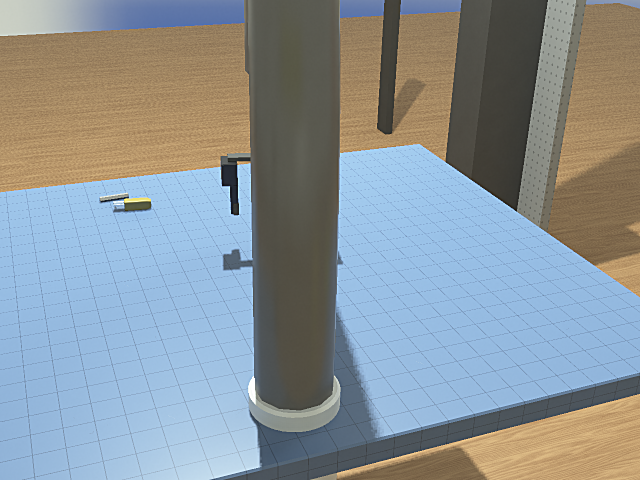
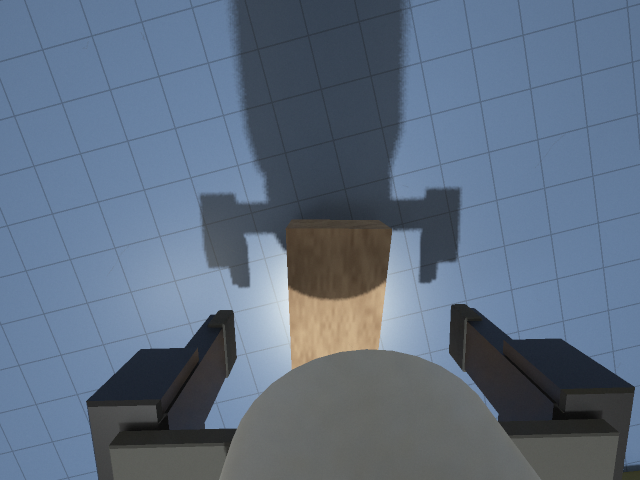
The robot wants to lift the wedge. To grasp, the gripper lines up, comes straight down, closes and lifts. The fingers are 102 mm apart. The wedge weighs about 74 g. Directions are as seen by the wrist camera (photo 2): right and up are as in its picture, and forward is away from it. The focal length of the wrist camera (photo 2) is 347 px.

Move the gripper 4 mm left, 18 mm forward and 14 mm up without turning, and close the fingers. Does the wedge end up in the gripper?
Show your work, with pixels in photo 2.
Open fingertips: (235, 298) and (429, 294)
Their height above the table: 33 mm
Way in: clear.
Between the pads: nothing. They close 2 mm short of it.
Answer: No.

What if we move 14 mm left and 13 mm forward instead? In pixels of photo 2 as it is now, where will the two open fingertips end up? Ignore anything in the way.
(214, 327) and (412, 322)

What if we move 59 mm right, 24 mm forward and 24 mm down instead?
(354, 367) and (540, 362)

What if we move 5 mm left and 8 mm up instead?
(225, 318) and (439, 312)

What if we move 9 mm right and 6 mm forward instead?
(257, 331) and (463, 326)

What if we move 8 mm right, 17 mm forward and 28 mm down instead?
(258, 378) and (451, 373)

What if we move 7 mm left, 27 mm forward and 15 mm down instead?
(233, 348) and (418, 343)
